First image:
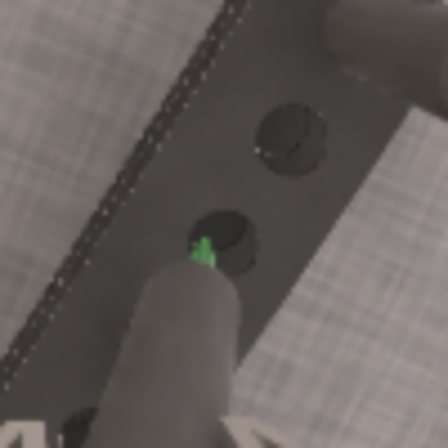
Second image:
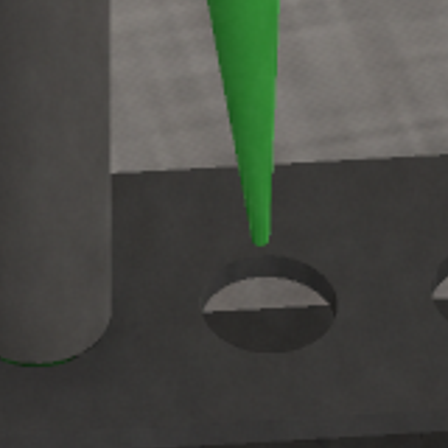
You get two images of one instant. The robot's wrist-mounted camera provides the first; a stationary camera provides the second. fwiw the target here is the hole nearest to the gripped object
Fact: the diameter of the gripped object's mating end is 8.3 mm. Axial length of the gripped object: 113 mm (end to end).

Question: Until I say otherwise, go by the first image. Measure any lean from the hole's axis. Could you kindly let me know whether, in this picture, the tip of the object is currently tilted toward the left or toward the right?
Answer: The tip is tilted toward the right.

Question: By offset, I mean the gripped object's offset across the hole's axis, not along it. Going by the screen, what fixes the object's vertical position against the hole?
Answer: Bring it lower
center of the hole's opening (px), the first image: [223, 245]
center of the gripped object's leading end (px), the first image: [205, 242]
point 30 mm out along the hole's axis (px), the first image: [241, 293]
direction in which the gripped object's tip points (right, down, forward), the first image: [0.19, -0.27, 0.94]
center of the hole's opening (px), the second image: [268, 303]
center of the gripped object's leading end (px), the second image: [260, 240]
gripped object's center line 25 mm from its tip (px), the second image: [245, 31]
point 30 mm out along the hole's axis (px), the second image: [278, 74]
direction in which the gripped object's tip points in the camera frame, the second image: [0.07, 0.74, 0.67]
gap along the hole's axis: 4.6 mm
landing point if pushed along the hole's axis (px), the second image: [259, 273]
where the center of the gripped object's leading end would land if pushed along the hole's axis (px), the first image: [203, 235]

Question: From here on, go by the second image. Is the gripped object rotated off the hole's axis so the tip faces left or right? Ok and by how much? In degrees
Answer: right, 5°

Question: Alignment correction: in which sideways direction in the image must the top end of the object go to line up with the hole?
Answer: Right
